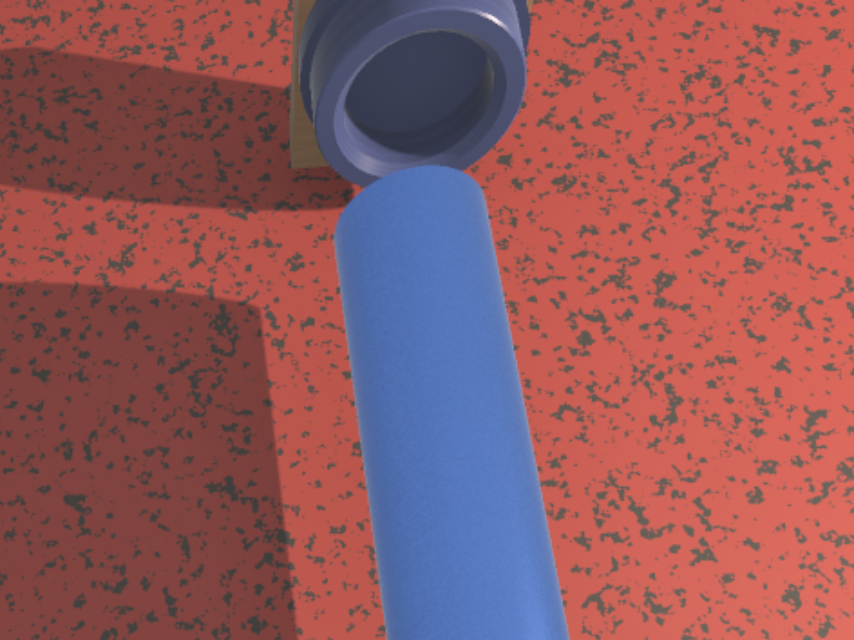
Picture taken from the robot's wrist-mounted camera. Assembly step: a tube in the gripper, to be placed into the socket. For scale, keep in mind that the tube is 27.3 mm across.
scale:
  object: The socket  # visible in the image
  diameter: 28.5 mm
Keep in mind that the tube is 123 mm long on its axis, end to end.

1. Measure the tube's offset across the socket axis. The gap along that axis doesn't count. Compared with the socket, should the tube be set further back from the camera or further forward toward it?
Further back
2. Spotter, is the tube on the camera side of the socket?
Yes
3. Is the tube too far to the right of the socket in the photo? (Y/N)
N
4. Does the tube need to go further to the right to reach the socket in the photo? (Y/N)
Y
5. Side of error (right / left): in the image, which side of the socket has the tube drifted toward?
Left
